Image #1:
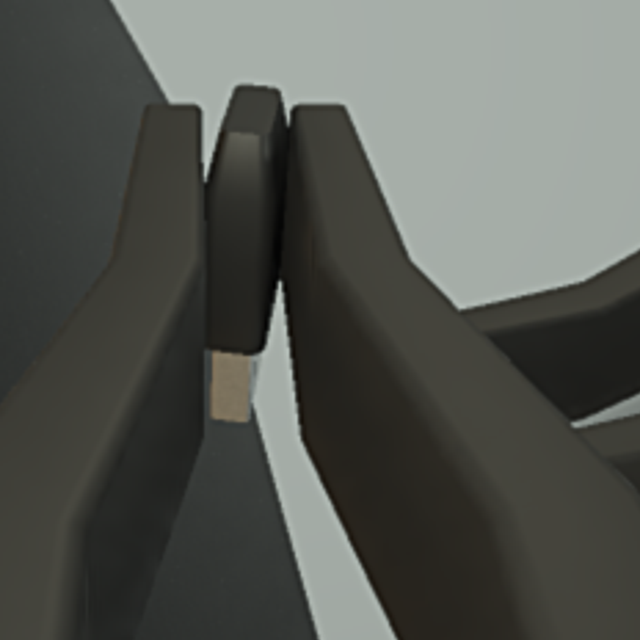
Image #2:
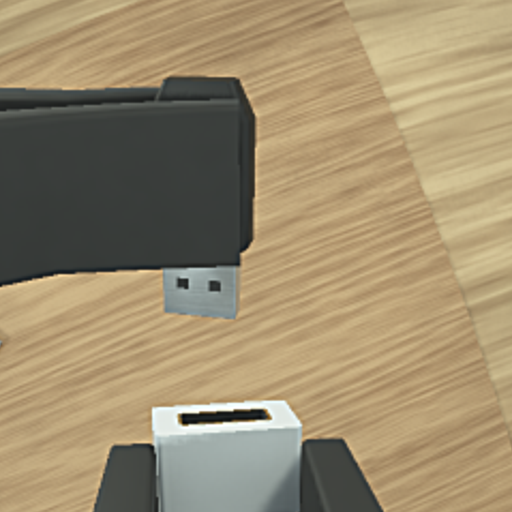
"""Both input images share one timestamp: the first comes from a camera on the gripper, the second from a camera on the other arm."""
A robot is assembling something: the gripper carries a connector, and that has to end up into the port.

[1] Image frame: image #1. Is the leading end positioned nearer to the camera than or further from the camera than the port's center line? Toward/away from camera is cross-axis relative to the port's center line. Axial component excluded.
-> nearer
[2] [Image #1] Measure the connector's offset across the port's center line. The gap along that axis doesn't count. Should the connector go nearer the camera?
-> No
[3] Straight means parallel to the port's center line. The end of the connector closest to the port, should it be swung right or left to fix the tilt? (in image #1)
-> It should be swung right.
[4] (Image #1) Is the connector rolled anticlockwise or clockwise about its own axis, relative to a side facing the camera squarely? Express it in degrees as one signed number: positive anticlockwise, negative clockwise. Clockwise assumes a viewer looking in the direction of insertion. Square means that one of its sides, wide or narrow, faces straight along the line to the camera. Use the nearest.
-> -7
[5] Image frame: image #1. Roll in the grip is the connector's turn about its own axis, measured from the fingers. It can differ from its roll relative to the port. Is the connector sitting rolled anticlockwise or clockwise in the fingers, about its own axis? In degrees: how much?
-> clockwise, 11°
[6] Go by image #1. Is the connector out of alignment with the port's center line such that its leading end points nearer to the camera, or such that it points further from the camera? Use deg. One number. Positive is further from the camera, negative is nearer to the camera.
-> -1
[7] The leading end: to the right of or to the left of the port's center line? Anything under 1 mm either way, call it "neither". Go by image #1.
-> left
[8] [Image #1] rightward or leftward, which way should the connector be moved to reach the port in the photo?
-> rightward
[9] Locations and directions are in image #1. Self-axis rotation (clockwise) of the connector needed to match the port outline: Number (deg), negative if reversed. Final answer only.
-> -20
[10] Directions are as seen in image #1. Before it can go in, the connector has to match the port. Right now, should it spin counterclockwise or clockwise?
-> counterclockwise
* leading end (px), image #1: [237, 387]
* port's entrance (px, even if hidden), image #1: [418, 392]
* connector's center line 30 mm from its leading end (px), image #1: [248, 178]
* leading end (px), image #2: [202, 311]
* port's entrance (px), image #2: [223, 416]
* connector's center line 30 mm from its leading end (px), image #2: [201, 132]
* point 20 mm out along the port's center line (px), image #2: [220, 276]
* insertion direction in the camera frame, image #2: [0.02, 0.96, 0.30]
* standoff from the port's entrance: 11.1 mm
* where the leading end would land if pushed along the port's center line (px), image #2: [203, 375]
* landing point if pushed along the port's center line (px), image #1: [254, 445]
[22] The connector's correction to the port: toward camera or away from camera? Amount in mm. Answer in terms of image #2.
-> Toward camera, 22.1 mm.
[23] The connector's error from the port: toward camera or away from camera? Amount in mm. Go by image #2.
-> Away from camera, 22.1 mm.
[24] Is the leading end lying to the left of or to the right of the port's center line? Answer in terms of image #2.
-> left
